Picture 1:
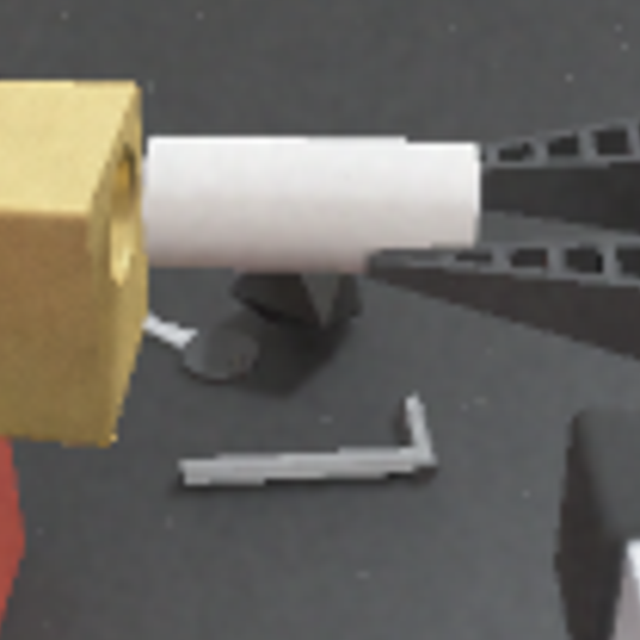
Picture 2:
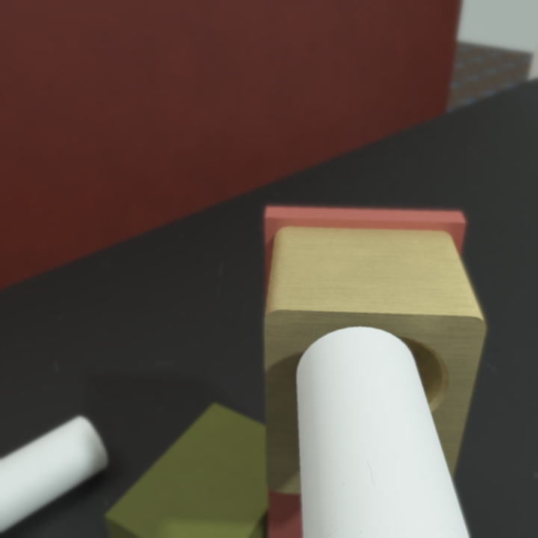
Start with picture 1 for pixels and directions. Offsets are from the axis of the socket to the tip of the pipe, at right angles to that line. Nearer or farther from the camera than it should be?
nearer
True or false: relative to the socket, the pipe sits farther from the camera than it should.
False
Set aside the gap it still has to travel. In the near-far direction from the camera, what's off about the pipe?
It's too near the camera.
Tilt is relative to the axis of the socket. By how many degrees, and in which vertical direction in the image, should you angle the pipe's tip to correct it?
3° up
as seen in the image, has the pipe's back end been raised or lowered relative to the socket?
it's been raised.
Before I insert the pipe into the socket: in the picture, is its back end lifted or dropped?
Lifted
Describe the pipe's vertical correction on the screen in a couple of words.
Move it down
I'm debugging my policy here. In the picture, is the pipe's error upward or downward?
Upward
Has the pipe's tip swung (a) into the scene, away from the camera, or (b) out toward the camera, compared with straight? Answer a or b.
b
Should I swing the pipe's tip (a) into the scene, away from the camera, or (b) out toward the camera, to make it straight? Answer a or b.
a
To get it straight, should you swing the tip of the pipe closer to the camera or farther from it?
farther
